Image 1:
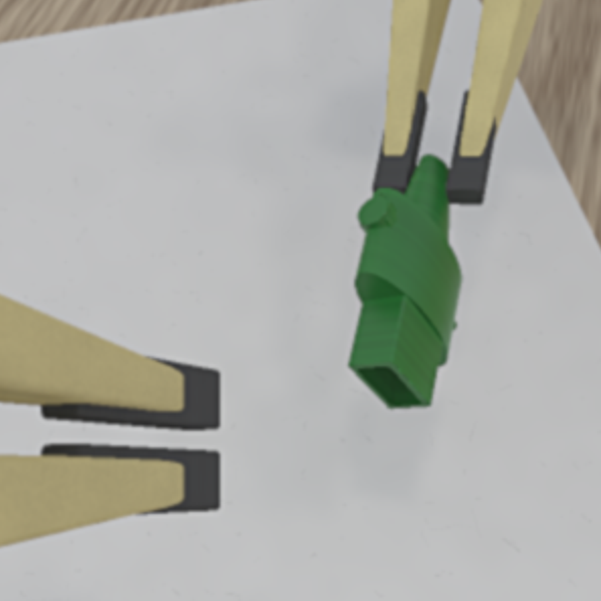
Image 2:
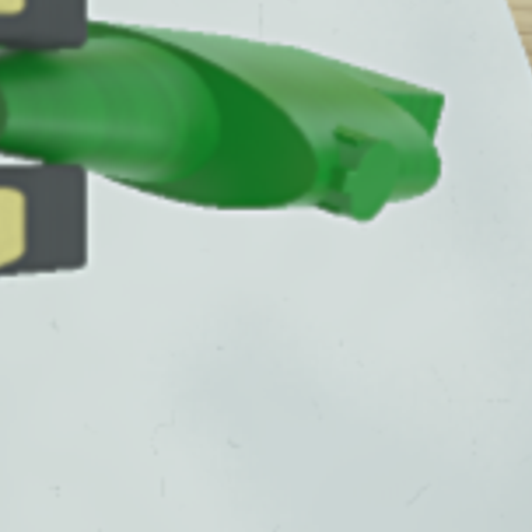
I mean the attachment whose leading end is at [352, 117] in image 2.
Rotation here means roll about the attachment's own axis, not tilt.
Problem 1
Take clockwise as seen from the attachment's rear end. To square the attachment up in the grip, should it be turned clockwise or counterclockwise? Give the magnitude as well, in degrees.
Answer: counterclockwise, 18°
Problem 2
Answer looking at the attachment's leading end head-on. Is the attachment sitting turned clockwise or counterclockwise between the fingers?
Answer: counterclockwise
